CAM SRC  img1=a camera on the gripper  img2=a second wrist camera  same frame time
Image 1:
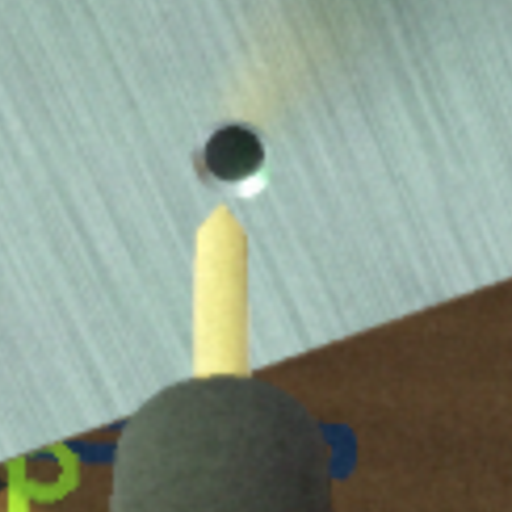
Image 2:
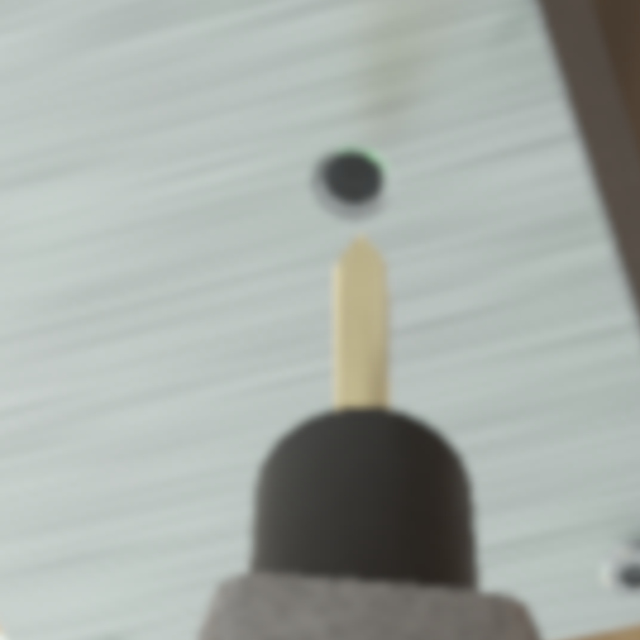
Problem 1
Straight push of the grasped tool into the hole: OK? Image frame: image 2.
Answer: Not yet. Tilt the grasped tool's tail end 3.8° to the left and 6.1° away from the viewer, pivoting on its tip. Shift the grasped tool 1.0 mm to the left. Then slide it straight in.
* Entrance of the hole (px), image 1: (232, 158)
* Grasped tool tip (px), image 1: (221, 207)
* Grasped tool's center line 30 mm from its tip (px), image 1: (221, 448)
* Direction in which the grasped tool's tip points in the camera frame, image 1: [0.00, -0.54, 0.84]
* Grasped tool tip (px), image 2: (361, 236)
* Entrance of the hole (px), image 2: (353, 183)
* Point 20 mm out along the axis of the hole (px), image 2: (325, 357)
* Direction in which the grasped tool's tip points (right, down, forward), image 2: [0.00, -0.54, 0.84]
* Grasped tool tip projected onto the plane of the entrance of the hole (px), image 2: (368, 186)
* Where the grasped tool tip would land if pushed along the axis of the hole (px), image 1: (231, 173)
